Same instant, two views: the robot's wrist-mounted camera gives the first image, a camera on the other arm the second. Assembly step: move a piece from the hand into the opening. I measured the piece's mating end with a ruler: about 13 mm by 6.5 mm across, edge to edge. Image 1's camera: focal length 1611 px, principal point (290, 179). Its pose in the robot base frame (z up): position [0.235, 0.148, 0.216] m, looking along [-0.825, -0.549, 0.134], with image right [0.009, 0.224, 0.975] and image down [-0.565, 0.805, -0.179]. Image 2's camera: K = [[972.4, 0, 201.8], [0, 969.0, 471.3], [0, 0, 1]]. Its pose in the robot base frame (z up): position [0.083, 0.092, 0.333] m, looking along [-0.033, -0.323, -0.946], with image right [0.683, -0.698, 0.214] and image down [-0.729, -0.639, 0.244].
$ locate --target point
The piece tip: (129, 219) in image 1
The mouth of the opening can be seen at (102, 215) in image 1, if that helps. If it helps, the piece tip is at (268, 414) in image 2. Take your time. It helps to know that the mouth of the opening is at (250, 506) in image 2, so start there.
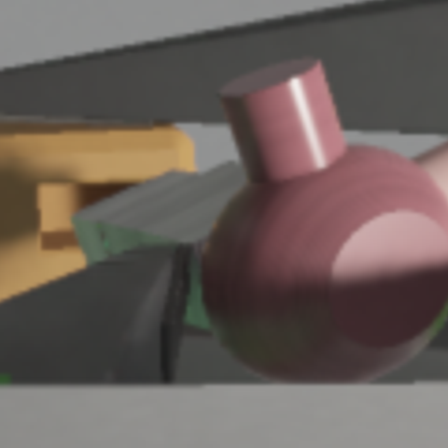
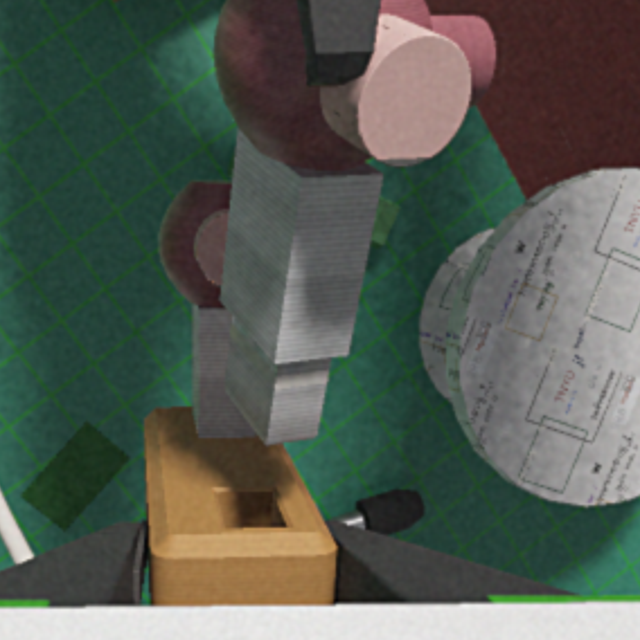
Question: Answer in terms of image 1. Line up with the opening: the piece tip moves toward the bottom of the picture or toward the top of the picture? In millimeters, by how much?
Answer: Down, 1.8 mm
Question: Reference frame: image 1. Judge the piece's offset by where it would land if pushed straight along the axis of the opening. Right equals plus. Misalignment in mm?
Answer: 1.5 mm
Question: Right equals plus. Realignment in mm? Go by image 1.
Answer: -1.5 mm
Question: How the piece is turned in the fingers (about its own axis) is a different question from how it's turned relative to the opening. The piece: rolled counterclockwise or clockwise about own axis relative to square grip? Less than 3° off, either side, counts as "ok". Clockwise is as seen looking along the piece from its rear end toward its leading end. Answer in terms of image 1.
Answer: Counterclockwise
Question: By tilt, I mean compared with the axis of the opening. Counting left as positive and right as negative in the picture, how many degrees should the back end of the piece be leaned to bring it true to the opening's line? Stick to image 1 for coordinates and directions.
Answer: 18°
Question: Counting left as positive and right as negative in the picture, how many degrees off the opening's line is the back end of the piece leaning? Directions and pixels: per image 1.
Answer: -18°
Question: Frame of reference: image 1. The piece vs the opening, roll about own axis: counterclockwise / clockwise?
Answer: Counterclockwise
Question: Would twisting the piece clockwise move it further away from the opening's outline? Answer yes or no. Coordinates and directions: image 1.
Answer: No
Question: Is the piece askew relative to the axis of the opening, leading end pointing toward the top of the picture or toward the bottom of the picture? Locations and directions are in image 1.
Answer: Down
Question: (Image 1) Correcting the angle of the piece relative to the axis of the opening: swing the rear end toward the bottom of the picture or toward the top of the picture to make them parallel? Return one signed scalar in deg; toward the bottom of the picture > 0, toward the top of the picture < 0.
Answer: 4
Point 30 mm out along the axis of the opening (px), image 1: (137, 270)
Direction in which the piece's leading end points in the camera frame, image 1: [-0.51, -0.08, 0.86]
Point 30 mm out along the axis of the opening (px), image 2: (255, 267)
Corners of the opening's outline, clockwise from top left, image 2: (216, 488), (272, 487), (288, 525), (225, 527)
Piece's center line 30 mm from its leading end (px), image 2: (304, 171)
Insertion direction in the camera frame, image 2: [0.00, 0.95, 0.31]
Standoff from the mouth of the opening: 12.5 mm
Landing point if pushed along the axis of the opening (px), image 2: (265, 510)
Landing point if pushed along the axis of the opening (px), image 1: (114, 199)
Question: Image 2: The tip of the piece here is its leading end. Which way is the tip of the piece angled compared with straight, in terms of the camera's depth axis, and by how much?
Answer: Away from the camera, 17°
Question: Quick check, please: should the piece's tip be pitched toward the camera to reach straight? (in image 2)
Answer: Yes
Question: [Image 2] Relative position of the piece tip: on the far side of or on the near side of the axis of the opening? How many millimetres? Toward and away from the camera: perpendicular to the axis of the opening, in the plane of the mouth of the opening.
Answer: Near side, 1.3 mm
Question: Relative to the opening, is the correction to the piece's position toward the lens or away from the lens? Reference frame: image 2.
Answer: Away from the lens
